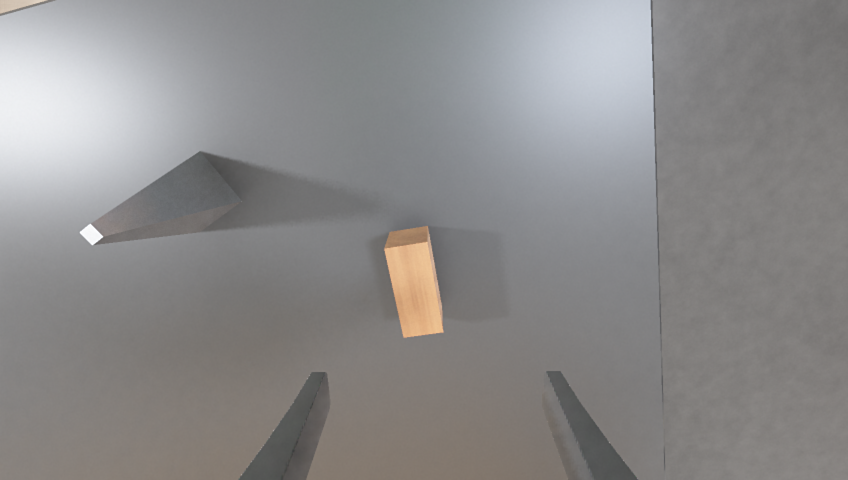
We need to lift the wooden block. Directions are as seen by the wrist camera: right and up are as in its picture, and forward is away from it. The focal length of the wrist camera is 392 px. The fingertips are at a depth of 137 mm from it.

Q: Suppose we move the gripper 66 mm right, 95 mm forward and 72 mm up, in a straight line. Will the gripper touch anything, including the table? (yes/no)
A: no
